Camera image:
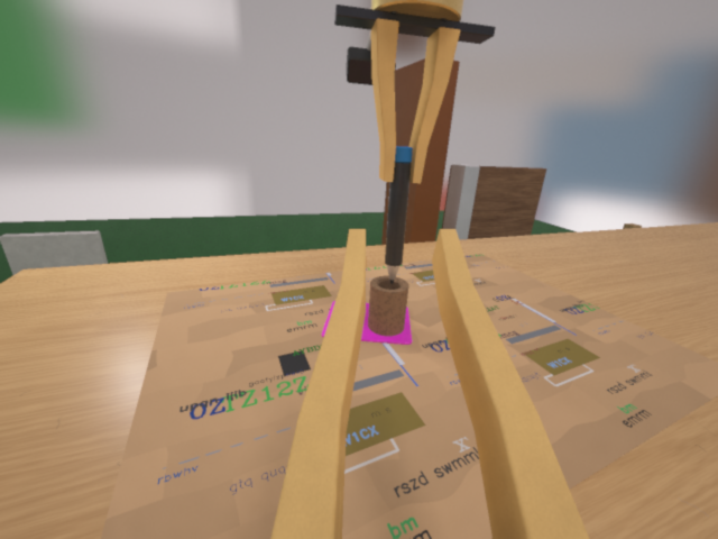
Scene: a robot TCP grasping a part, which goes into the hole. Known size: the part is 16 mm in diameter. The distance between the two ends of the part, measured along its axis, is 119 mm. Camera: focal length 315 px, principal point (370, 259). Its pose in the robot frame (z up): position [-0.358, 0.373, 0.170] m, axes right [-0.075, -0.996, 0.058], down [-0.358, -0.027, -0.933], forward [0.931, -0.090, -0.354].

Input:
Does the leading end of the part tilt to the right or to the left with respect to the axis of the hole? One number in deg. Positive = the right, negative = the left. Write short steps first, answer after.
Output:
Leading end at (391, 283)
50 mm back along its center line: (395, 231)
If it were straight, that would be at (396, 231)
The difference has a component of 0.6 px to the left
At about 1.16 px/mm, that's 0.6 / 1.16 = 0.5 mm
Its back end leans asin(0.5 / 50) = 1° that way, so its leading end points to the right
=> 1

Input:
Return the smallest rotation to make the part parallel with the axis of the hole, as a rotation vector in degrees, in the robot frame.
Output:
[1, 0, 0]

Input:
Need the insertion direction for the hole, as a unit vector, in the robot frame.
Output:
[0.00, 0.00, -1.00]

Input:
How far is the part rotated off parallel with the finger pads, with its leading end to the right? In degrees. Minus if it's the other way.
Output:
1
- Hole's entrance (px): (389, 283)
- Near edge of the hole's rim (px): (389, 288)
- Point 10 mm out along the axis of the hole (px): (390, 273)
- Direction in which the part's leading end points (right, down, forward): [-0.05, 0.93, 0.36]
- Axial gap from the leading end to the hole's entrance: 0.2 mm
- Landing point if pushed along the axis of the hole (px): (391, 284)
